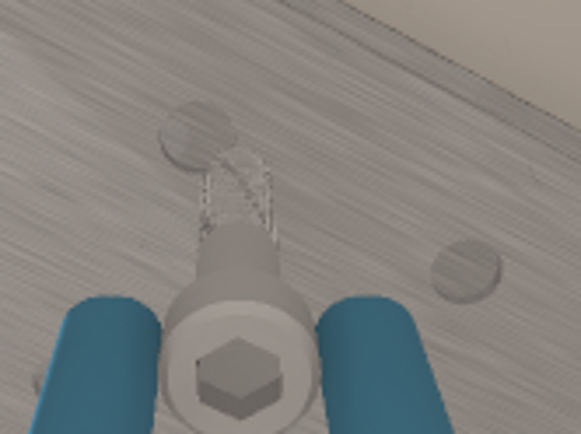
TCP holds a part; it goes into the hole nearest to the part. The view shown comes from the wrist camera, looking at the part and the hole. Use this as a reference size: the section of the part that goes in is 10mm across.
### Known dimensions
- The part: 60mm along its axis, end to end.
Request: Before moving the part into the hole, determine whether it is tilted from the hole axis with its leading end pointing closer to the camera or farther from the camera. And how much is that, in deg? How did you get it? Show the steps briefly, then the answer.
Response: If it were straight, the part would be seen about 20° from end-on
It's seen about 18° from end-on
Its tail end leans 20 - 18 = 2° closer to the camera, so its leading end points farther from the camera
Answer: farther, 2°

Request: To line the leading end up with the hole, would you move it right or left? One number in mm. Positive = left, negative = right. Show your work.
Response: Leading end at (236, 179), hole at (197, 137)
Gap along the axis ≈ 7.3 mm
Pushed straight in, it lands at (236, 163)
Its miss has a component of 39.3 px right
Scale that way ≈ 6.63 px/mm
Offset = 39.3 / 6.63 = 5.9 mm
Answer: +5.9

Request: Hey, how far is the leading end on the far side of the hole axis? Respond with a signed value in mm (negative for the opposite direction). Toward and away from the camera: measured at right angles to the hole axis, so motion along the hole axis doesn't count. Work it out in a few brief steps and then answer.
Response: Leading end at (236, 179), hole at (197, 137)
Gap along the axis ≈ 7.3 mm
Pushed straight in, it lands at (236, 163)
Its miss has a component of 24.4 px farther from the camera
Scale that way ≈ 6.35 px/mm
Offset = 24.4 / 6.35 = 3.8 mm
Answer: +3.8
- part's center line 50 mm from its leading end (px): (238, 333)
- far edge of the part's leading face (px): (236, 210)
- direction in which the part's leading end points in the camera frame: [0.01, -0.40, 0.92]
